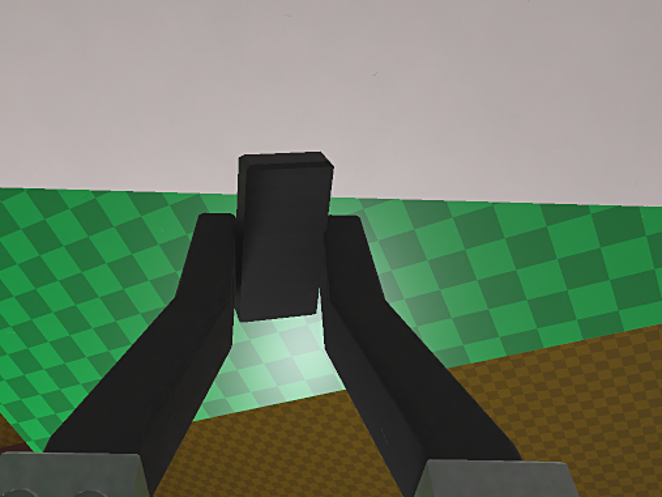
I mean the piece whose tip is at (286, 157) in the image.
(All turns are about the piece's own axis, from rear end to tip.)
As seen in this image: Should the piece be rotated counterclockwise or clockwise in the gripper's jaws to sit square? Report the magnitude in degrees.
15° clockwise
